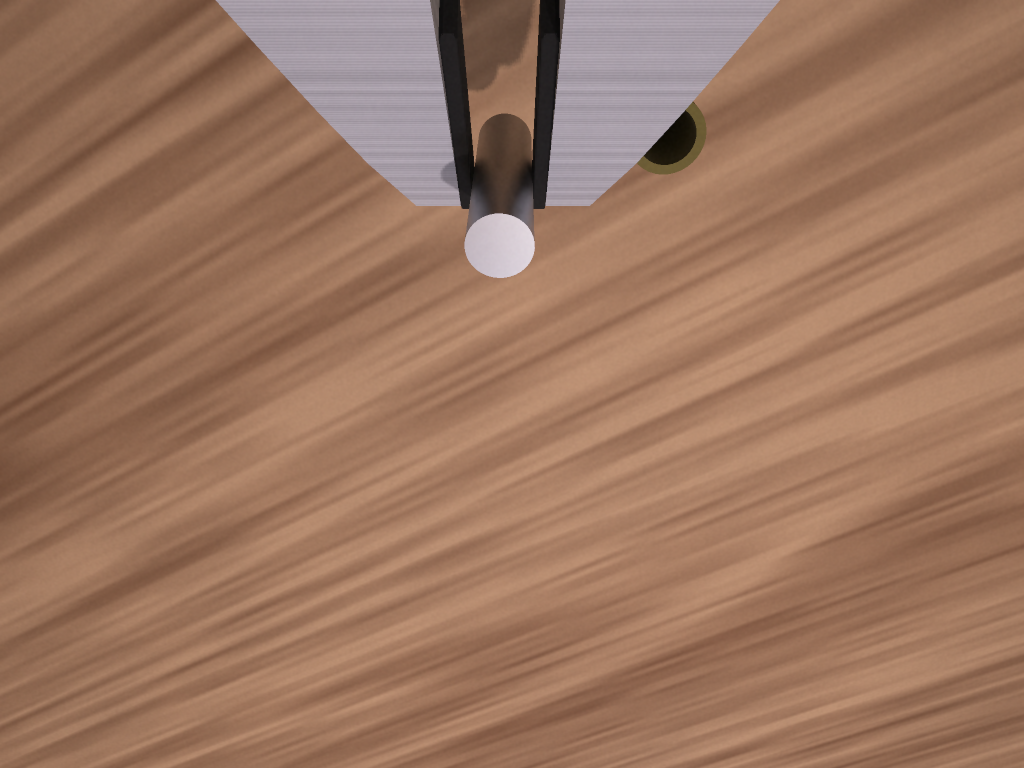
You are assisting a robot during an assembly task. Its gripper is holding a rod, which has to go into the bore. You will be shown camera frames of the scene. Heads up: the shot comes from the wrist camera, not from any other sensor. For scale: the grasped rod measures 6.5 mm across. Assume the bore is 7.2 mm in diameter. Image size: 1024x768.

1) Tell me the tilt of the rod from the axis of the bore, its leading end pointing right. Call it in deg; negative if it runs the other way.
1

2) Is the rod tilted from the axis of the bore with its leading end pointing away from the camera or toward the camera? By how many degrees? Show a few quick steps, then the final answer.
If it were straight, the rod would be seen about 15° from end-on
It's seen about 18° from end-on
Its rear end leans 18 - 15 = 3° away from the camera, so its leading end points toward the camera
=> toward, 3 degrees
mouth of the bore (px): (666, 135)
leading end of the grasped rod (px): (504, 140)
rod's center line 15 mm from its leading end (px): (502, 186)
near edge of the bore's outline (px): (660, 107)
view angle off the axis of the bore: 18 degrees
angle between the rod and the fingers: 49 degrees

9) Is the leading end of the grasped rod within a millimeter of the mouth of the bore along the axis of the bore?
yes
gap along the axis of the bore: 0.3 mm
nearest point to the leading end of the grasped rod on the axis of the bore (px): (667, 136)
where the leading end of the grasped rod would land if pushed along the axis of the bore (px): (505, 139)
